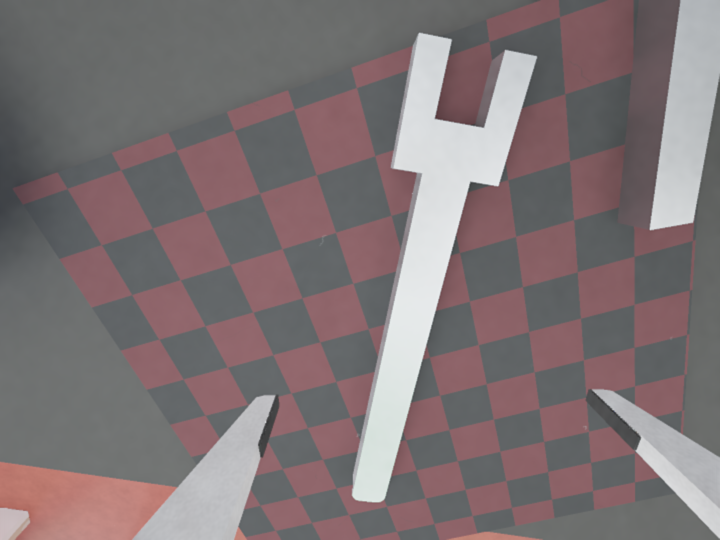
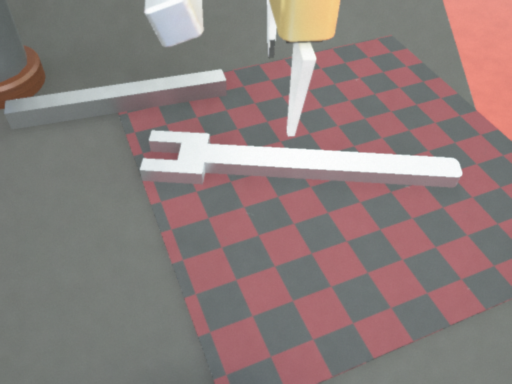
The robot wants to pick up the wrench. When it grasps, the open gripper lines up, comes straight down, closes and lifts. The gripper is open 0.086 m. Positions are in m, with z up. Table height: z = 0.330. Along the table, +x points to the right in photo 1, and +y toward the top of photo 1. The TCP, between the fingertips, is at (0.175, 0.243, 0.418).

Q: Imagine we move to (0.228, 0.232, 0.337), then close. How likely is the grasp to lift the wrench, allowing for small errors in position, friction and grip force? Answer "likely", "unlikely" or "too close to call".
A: unlikely

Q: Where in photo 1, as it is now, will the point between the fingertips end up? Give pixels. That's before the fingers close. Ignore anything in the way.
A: (491, 304)

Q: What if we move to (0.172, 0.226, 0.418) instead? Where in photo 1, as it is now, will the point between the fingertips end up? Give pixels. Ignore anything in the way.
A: (416, 444)

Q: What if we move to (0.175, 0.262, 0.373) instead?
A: (410, 278)

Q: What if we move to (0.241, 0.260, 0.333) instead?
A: (521, 255)

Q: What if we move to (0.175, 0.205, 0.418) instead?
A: (423, 493)

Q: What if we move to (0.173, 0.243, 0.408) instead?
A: (417, 373)

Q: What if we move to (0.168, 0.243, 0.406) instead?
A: (402, 370)

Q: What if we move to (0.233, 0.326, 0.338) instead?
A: (535, 113)

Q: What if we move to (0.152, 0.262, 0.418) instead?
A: (347, 340)
